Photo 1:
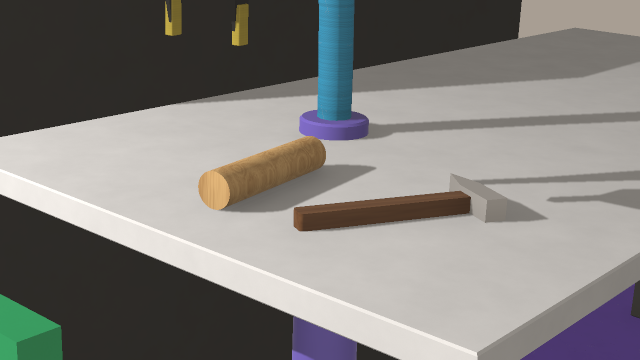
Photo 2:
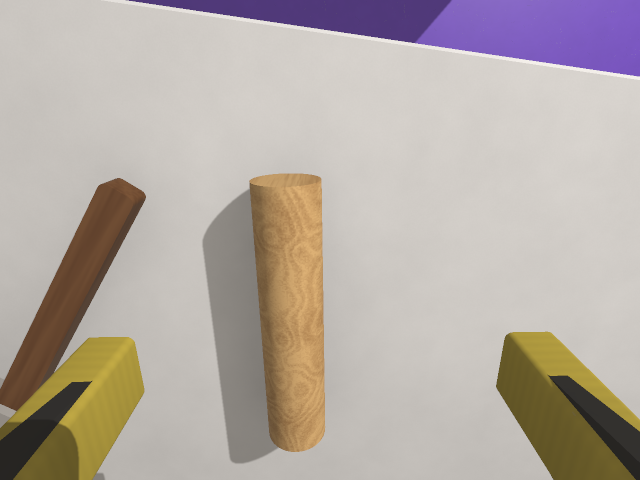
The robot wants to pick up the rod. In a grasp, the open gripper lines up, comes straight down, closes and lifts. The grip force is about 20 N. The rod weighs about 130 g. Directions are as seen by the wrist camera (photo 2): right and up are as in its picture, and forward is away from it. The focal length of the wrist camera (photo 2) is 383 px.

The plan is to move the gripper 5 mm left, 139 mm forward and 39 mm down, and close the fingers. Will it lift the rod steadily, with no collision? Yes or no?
No

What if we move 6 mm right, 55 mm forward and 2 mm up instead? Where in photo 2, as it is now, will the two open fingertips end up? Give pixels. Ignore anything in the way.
(233, 307) and (440, 304)

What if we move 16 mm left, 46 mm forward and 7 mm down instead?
(157, 340) and (381, 337)

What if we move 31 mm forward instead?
(192, 329) and (447, 326)
